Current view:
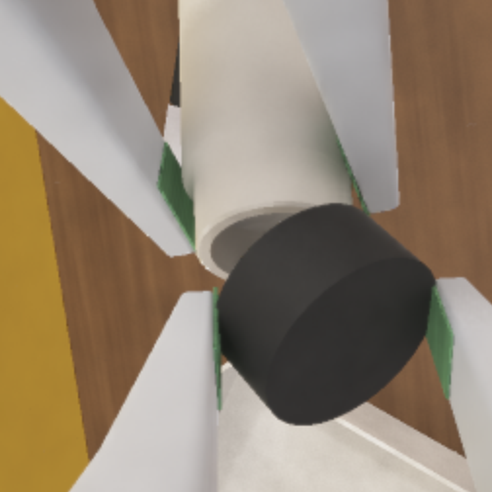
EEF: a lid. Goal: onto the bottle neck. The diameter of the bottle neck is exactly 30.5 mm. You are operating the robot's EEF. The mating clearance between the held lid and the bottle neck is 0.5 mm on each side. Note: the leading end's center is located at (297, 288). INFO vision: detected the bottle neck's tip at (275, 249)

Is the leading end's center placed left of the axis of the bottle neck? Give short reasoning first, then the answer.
Leading end at (297, 288), bottle neck at (275, 249)
Gap along the axis ≈ 10.3 mm
Pushed straight on, it lands at (293, 240)
Its miss has a component of 18.5 px right
Scale that way ≈ 5.33 px/mm
Offset = 18.5 / 5.33 = 3.5 mm
Final answer: No
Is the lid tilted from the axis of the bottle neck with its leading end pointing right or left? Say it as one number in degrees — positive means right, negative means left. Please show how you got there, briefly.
Leading end at (297, 288)
10 mm back along its center line: (329, 321)
If it were straight, that would be at (301, 337)
The difference has a component of 29.6 px right
At about 5.68 px/mm, that's 29.6 / 5.68 = 5.2 mm
Its back end leans asin(5.2 / 10) = 31° that way, so its leading end points left
Final answer: -31
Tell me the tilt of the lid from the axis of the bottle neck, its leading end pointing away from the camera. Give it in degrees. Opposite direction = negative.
15
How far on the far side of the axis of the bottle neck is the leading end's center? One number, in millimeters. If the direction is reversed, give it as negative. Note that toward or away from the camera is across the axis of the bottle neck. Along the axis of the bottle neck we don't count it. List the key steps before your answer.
Leading end at (297, 288), bottle neck at (275, 249)
Gap along the axis ≈ 10.3 mm
Pushed straight on, it lands at (293, 240)
Its miss has a component of 7.8 px towards the camera
Scale that way ≈ 2.81 px/mm
Offset = 7.8 / 2.81 = 2.8 mm
Final answer: -2.8
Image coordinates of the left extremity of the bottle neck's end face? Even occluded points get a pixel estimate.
(199, 255)
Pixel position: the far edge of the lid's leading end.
(311, 346)
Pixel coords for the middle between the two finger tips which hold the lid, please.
(323, 311)
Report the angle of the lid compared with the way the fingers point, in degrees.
34 degrees
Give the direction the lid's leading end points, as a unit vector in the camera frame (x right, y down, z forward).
[-0.52, -0.61, 0.60]
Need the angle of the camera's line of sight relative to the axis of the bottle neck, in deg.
59 degrees
